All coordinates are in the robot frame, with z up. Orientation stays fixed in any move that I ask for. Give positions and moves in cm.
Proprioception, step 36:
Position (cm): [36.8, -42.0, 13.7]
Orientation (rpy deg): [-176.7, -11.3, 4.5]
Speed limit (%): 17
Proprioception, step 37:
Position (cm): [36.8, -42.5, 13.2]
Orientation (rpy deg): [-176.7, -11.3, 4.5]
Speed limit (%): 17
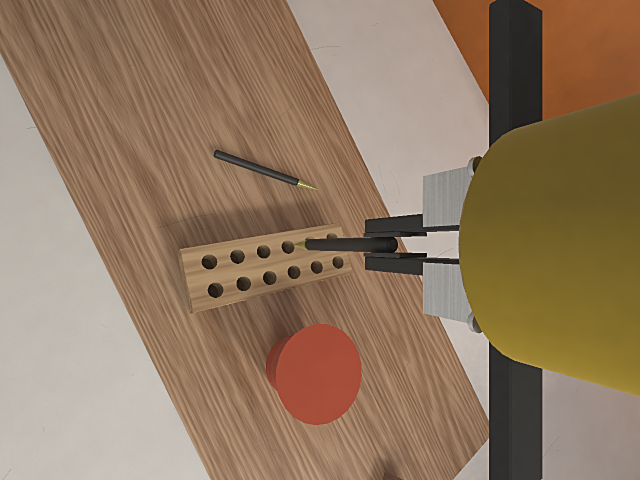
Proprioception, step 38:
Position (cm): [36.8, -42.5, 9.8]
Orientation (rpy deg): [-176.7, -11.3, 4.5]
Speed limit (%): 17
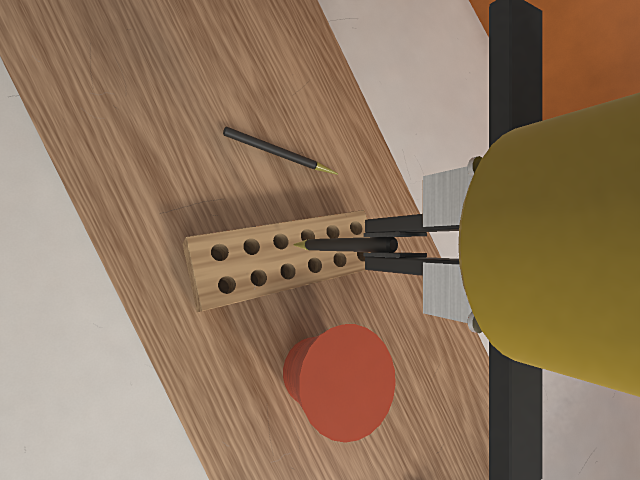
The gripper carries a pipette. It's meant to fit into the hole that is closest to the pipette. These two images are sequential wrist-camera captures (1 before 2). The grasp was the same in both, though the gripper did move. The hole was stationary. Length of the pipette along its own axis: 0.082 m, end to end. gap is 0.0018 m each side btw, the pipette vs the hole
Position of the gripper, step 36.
[36.8, -42.0, 13.7]
